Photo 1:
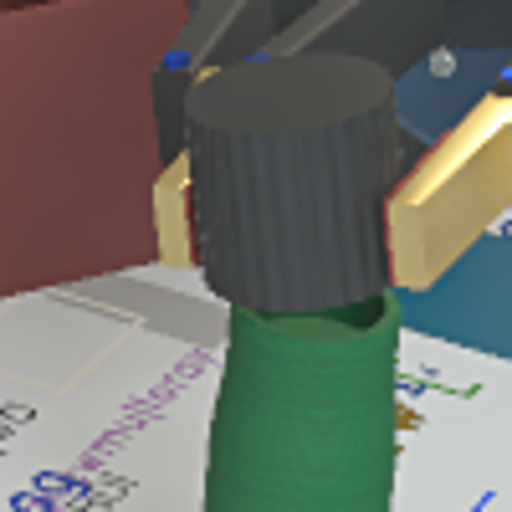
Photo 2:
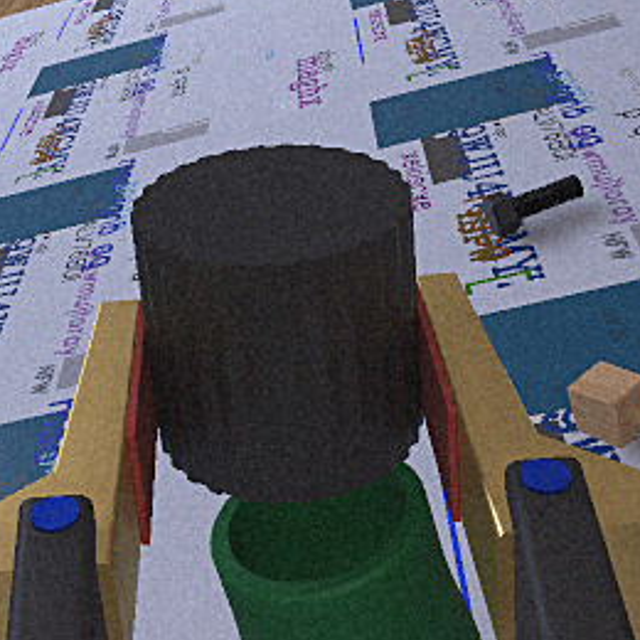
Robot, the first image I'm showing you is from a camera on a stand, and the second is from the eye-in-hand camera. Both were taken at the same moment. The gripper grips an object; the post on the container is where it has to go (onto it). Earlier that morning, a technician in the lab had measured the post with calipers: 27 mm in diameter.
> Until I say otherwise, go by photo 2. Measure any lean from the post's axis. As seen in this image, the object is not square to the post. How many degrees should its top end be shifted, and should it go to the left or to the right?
11 degrees, to the left
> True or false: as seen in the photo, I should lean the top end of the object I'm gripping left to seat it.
True
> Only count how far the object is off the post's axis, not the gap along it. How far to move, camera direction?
6.8 mm toward the camera.
